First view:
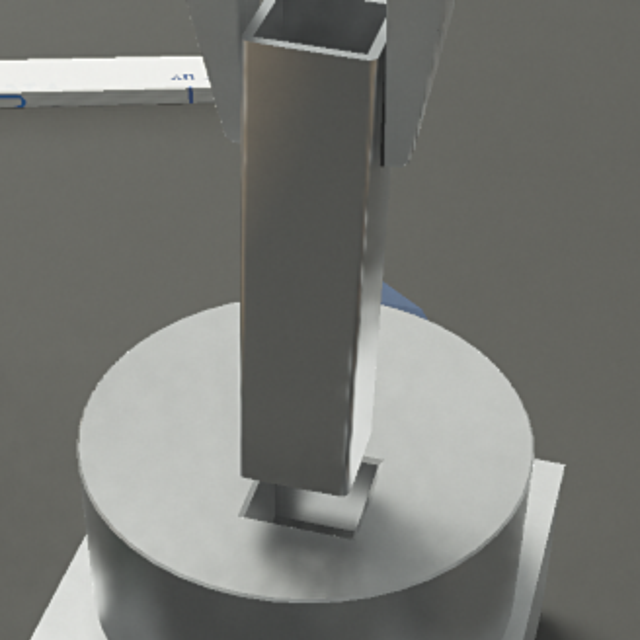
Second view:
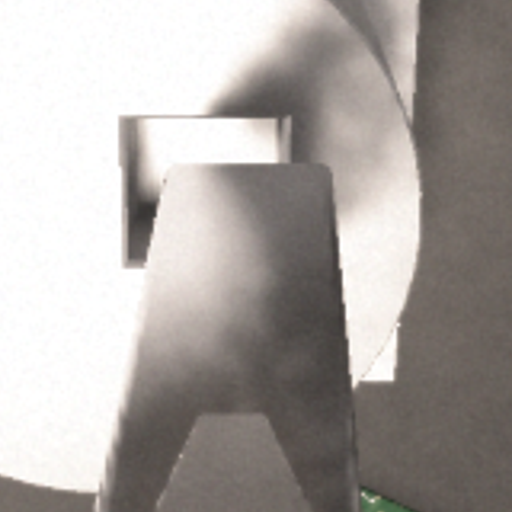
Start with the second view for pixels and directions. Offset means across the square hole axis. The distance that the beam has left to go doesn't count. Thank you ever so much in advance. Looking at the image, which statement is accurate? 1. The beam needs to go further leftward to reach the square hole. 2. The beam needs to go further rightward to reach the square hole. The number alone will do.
1
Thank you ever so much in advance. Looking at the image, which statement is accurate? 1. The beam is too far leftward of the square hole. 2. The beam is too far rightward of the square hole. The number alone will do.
2
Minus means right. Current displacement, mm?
-5.7 mm
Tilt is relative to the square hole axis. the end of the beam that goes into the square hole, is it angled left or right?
right
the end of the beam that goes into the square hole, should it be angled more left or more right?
left
